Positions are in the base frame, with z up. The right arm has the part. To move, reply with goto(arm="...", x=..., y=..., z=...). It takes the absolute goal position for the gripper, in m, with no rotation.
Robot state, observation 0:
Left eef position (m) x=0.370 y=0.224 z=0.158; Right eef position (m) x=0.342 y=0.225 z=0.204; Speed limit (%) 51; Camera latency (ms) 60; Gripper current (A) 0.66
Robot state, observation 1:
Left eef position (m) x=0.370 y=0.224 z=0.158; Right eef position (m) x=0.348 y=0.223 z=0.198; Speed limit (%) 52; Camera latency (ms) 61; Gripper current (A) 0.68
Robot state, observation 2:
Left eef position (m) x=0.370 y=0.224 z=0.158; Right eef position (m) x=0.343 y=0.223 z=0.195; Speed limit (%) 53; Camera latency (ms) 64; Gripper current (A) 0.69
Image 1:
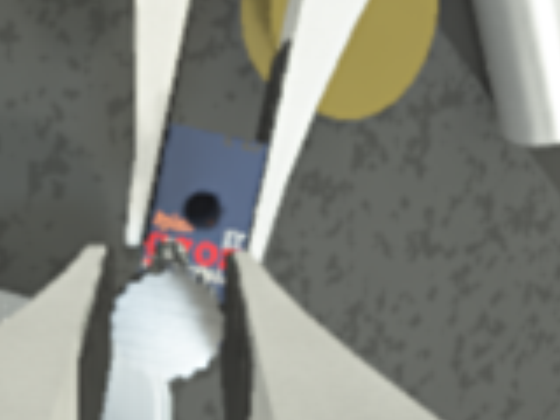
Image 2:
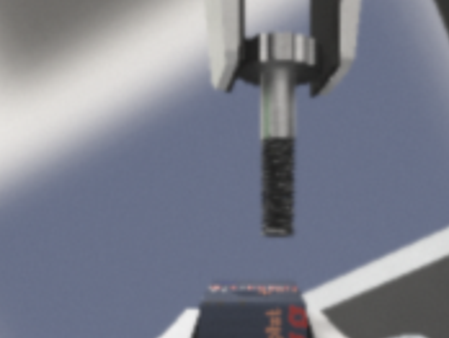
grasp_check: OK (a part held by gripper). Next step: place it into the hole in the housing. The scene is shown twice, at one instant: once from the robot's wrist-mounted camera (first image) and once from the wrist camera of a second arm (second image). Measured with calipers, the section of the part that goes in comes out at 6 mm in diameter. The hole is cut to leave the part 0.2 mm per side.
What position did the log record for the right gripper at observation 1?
x=0.348 y=0.223 z=0.198

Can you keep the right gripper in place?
goto(arm="right", x=0.343, y=0.223, z=0.195)
